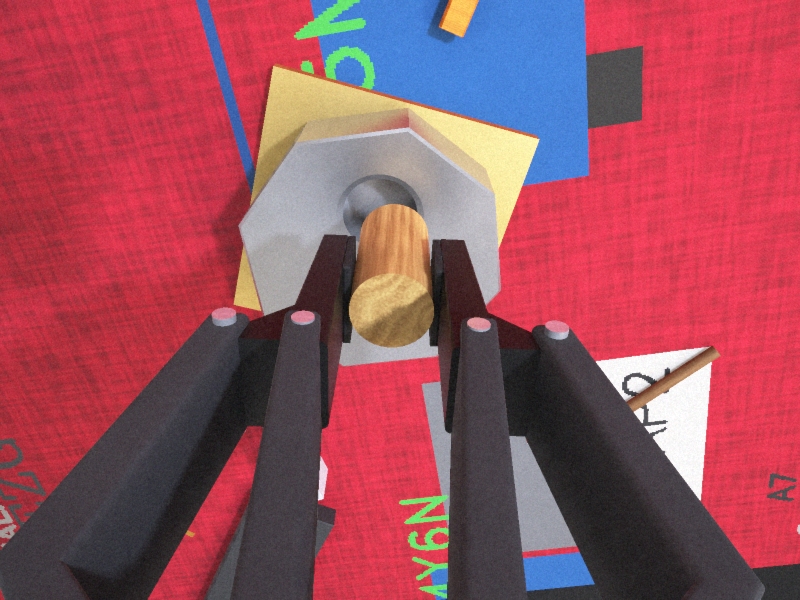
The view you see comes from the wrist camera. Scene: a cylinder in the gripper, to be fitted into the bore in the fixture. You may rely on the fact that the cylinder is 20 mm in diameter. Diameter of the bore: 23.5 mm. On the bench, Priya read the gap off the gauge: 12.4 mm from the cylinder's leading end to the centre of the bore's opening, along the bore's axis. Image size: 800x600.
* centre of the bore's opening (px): (379, 217)
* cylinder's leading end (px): (394, 236)
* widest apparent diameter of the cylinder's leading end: 68 px
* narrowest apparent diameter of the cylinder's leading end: 62 px
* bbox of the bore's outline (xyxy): [342, 181, 417, 251]
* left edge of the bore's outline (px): (342, 214)
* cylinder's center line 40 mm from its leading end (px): (391, 301)
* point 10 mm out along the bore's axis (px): (378, 229)
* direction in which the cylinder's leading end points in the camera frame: [0.01, -0.48, 0.88]
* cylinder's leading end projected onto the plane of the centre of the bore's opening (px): (394, 220)
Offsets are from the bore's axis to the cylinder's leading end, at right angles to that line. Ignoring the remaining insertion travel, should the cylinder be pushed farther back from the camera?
No.
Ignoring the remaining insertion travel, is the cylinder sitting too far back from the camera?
Yes.
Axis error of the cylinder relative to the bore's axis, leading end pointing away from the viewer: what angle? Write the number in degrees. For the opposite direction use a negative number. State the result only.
0
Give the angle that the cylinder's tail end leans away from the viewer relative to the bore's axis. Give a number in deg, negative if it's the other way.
0
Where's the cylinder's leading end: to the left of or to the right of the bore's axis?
right
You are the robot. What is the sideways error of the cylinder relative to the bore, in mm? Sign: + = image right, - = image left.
+4.7 mm
